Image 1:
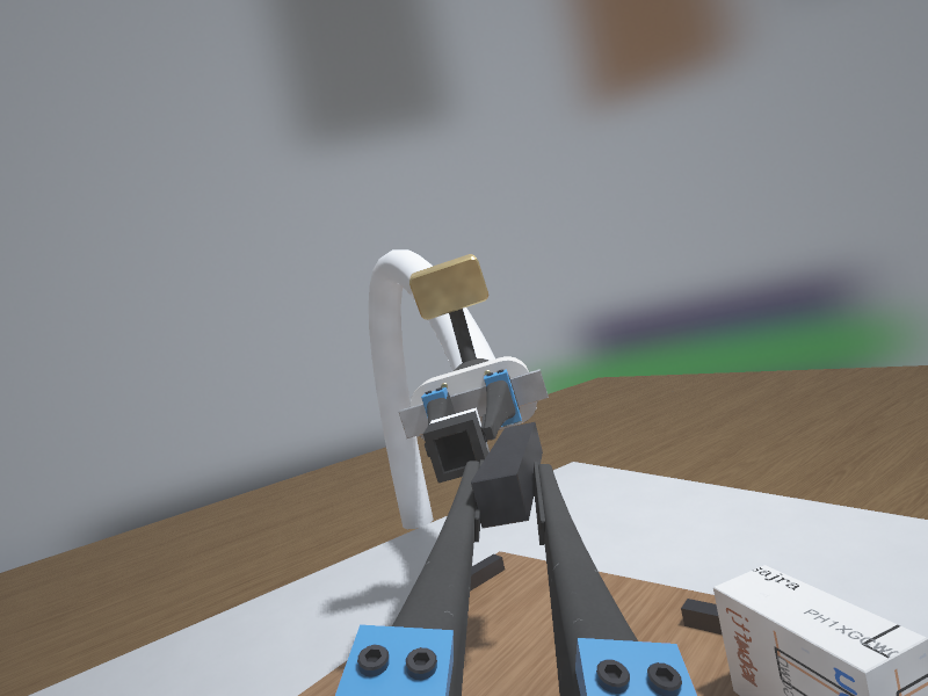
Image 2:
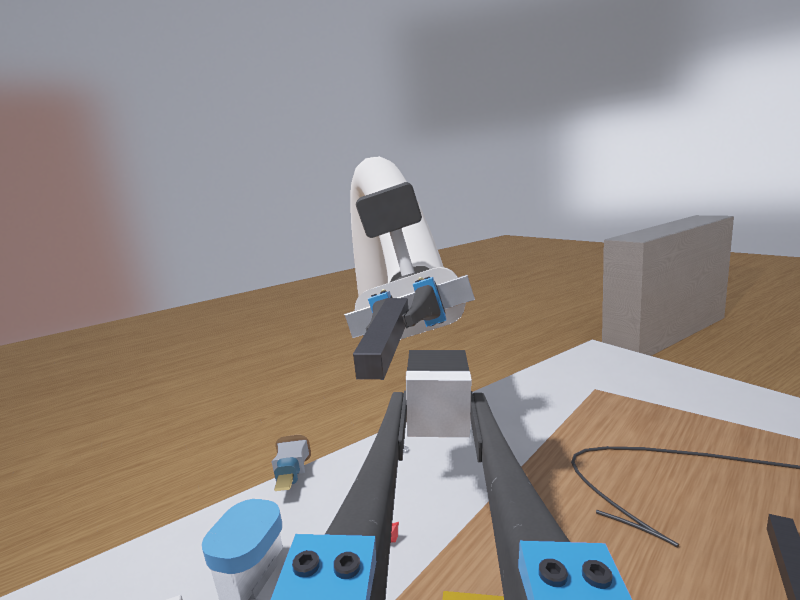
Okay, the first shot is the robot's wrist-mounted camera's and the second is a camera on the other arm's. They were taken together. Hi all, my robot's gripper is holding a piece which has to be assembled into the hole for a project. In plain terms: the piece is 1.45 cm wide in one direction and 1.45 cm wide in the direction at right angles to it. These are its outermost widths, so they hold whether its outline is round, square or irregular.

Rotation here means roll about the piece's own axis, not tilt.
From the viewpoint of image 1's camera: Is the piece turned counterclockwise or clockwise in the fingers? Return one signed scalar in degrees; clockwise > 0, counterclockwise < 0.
-15
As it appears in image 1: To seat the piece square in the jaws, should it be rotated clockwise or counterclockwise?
clockwise
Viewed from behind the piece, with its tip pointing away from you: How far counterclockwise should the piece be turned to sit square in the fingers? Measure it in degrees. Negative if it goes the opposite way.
-15
